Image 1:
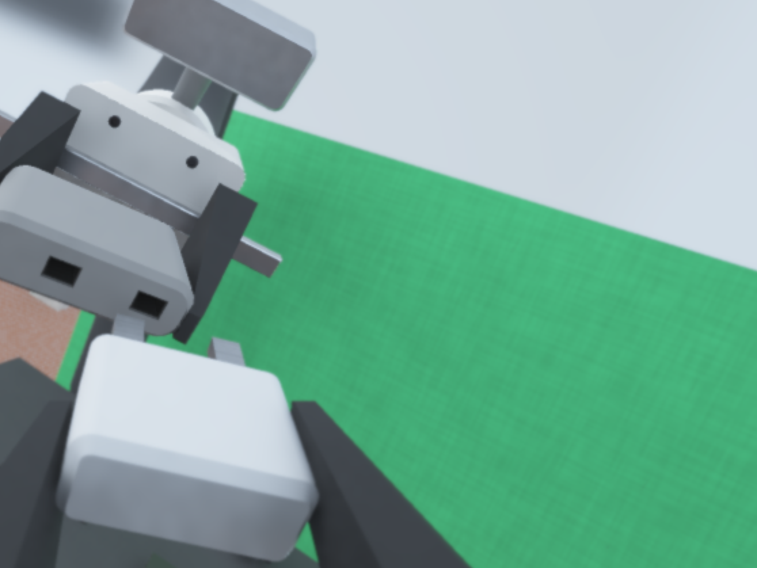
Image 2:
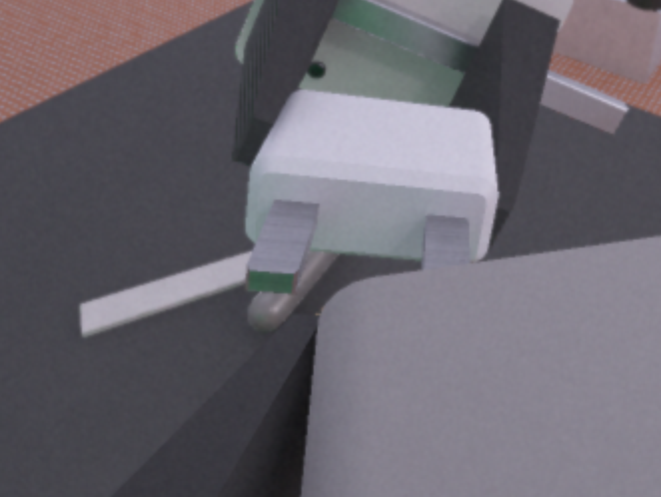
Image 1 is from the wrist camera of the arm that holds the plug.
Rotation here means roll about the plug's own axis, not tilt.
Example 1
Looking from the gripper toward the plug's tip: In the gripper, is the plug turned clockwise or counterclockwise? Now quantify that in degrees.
clockwise, 16 degrees
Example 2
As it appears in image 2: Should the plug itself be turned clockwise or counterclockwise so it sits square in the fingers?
clockwise
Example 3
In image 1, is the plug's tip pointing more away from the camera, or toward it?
away
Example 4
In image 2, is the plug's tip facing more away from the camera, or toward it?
toward
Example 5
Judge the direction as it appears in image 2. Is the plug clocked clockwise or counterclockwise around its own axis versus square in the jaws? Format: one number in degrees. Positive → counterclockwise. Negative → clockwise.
16
